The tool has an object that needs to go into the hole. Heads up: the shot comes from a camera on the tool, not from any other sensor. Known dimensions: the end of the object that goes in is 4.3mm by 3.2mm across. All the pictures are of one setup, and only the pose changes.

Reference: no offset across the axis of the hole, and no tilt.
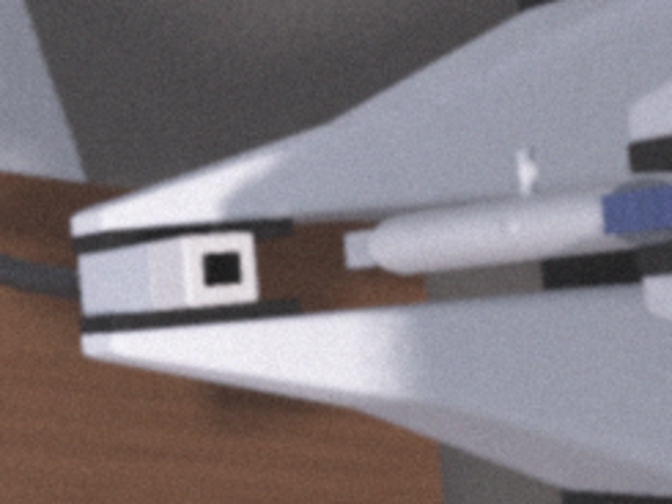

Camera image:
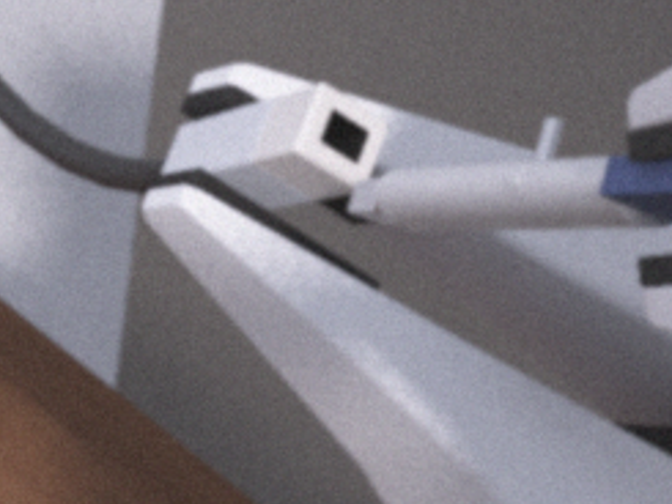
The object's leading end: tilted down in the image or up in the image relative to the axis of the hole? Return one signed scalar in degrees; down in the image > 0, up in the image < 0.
-5
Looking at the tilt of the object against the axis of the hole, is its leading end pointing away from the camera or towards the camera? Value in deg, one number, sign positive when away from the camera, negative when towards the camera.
4
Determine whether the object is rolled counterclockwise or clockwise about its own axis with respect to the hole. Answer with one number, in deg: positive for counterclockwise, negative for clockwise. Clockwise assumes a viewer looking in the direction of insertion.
11
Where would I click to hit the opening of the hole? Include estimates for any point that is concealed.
[344, 136]
